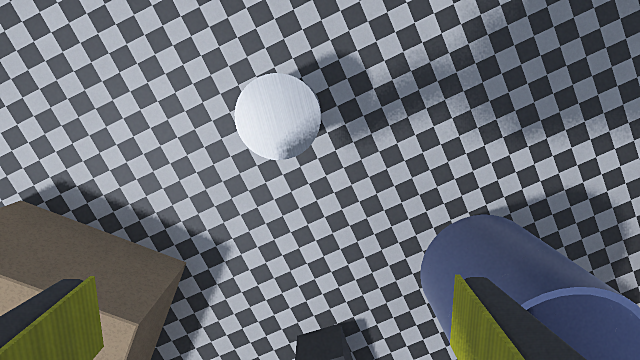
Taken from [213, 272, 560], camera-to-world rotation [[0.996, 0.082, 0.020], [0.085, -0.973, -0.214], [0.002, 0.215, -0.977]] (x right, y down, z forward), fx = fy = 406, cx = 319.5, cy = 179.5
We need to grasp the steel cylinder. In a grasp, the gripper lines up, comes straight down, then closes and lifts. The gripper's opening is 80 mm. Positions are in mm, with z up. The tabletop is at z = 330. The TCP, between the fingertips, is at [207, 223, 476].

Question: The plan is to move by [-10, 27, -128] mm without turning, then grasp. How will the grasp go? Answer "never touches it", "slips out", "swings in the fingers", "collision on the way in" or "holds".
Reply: holds

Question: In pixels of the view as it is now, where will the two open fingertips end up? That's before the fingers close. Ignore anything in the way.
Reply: [208, 133] and [361, 132]
